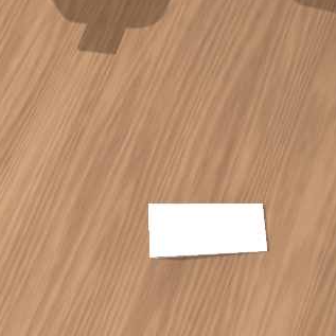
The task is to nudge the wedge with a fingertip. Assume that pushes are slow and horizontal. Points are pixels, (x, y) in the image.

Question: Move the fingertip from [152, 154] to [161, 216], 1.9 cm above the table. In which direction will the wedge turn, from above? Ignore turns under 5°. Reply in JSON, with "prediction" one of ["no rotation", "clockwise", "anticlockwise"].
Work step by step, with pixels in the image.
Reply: In the image, it goes mostly down.
The center of mass is at [194, 230].
The push's line passes left of the center of mass.
Pushing down, left of the center of mass, turns it counterclockwise.
Answer: {"prediction": "anticlockwise"}
